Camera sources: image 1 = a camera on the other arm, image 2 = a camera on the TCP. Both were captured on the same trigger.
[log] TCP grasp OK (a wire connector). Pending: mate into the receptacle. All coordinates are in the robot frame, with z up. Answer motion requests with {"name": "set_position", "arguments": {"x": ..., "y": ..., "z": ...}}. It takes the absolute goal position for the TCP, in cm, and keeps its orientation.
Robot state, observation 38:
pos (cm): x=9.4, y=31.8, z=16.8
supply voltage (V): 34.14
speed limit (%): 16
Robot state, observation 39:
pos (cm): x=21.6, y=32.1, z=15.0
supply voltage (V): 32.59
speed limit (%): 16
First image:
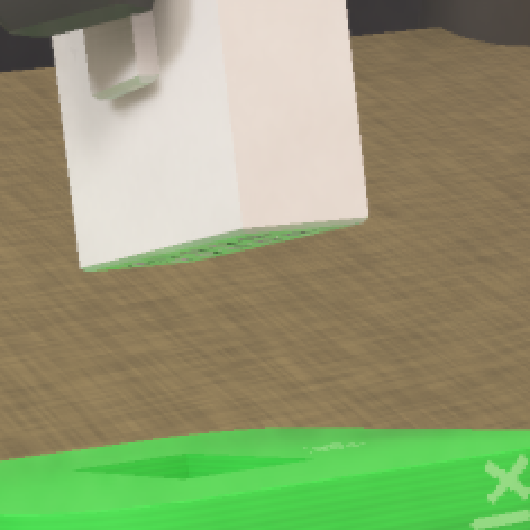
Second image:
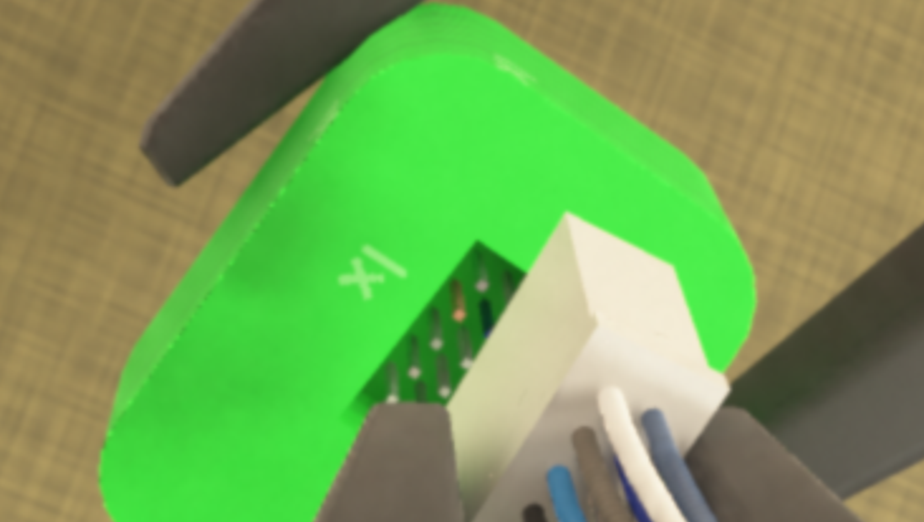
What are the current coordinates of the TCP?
x=21.6, y=32.1, z=15.0

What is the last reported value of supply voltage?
32.59 V

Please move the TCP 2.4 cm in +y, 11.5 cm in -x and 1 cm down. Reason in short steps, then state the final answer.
Now at x=21.6, y=32.1, z=15.0
Move by x=-11.5, y=2.4, z=-1.0
x: 21.6 - 11.5 = 10.1
y: 32.1 + 2.4 = 34.5
z: 15.0 - 1.0 = 14.0
Answer: {"name": "set_position", "arguments": {"x": 10.1, "y": 34.5, "z": 14.0}}
